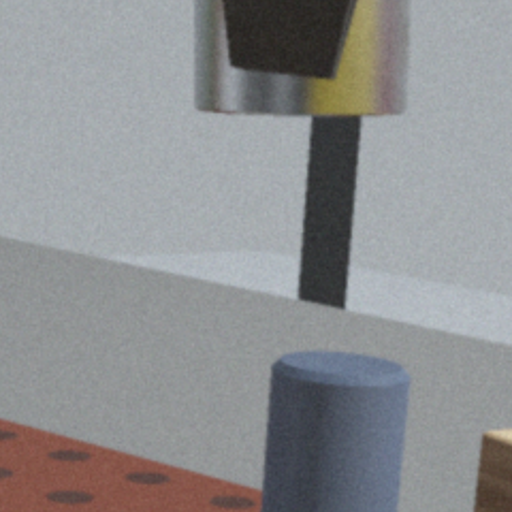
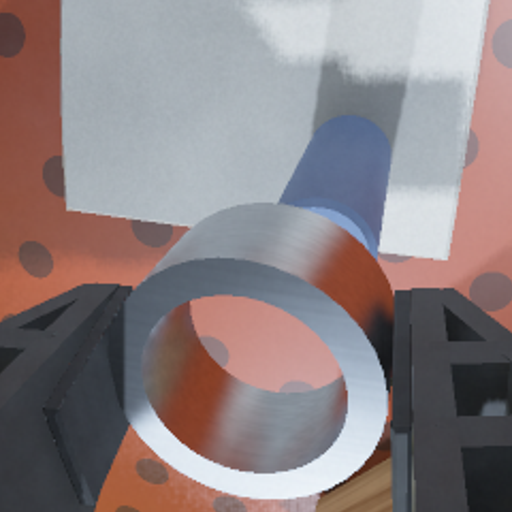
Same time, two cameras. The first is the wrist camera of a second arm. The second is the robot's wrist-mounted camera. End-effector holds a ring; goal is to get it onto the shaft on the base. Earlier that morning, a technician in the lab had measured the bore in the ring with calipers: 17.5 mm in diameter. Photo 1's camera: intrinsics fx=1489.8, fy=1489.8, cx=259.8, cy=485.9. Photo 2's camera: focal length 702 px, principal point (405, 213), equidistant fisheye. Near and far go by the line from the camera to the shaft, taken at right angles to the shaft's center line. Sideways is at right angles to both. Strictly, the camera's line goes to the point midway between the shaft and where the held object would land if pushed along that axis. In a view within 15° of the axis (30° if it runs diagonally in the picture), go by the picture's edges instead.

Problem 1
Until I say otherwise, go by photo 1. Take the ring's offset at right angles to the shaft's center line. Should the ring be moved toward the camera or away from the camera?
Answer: toward the camera
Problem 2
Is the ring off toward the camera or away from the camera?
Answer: away from the camera
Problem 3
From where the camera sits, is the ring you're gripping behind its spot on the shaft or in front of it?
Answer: Behind
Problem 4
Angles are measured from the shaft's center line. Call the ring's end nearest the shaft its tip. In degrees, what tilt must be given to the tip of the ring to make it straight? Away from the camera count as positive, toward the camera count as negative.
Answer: -1.7°
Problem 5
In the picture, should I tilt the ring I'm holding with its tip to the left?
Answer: Yes
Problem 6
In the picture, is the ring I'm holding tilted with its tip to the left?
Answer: No
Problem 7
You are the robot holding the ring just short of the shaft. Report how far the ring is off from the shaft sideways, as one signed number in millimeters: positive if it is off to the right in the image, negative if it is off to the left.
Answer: -7.0 mm
